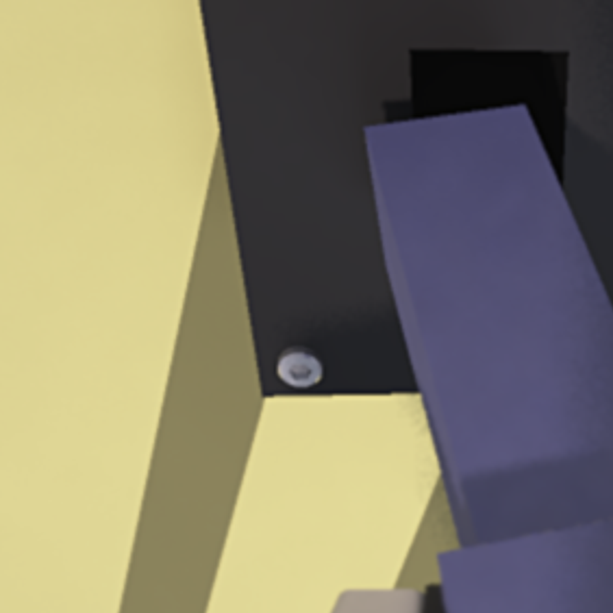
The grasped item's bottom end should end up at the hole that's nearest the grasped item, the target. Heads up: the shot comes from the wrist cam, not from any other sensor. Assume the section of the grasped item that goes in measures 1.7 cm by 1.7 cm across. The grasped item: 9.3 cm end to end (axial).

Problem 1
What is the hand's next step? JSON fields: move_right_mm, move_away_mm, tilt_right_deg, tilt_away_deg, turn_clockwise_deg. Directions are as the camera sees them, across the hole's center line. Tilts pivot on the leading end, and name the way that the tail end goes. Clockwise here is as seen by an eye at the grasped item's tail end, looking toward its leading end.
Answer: {"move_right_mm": 4.7, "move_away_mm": -2.1, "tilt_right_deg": -9, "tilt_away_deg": -1, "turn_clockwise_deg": 4}
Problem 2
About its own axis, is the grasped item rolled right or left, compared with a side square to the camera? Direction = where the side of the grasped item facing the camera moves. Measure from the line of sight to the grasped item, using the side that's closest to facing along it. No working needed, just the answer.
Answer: right
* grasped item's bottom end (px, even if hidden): (451, 182)
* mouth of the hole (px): (489, 123)
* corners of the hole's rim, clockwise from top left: (408, 48), (569, 50), (563, 190), (415, 190)
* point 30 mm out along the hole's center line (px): (504, 279)
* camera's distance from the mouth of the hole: 16.2 cm
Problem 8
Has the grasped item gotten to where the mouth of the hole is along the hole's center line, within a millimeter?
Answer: no
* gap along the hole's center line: 8.6 mm
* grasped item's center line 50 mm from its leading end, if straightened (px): (469, 501)
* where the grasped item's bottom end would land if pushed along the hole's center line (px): (449, 142)
